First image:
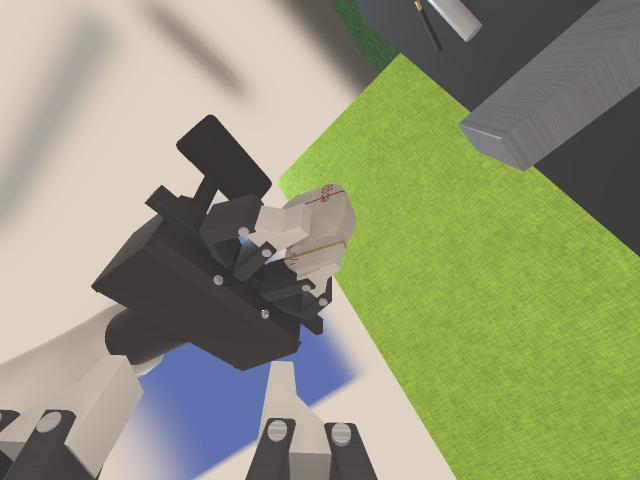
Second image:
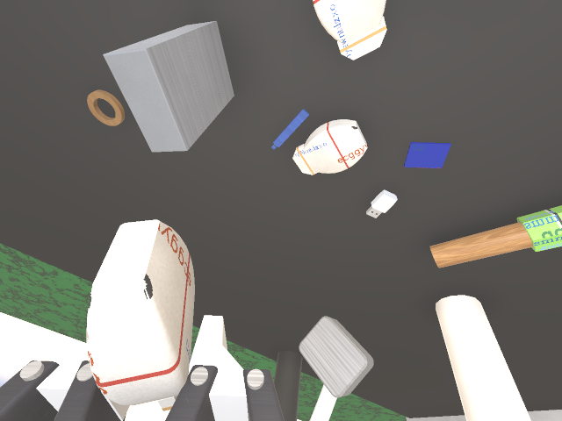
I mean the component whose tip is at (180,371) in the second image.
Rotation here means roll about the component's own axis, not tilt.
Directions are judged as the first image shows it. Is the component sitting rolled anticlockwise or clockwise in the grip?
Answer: Clockwise

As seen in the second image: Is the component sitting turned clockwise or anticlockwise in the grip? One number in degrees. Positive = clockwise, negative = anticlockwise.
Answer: -14
